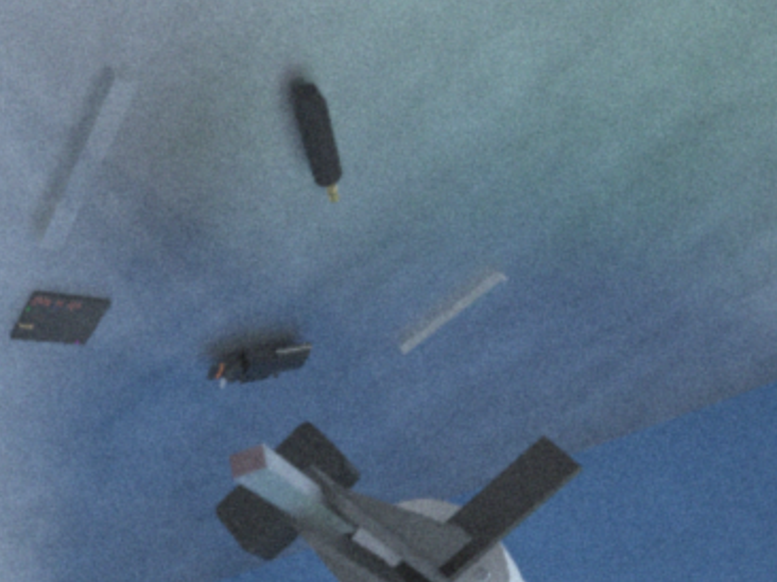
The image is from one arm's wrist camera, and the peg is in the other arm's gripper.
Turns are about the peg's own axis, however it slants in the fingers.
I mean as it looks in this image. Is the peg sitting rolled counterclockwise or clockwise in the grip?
Clockwise

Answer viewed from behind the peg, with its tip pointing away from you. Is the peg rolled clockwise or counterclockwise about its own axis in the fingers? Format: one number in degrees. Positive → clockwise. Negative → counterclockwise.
-28

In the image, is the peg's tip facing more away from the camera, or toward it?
Toward

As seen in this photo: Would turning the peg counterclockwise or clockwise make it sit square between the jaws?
Counterclockwise
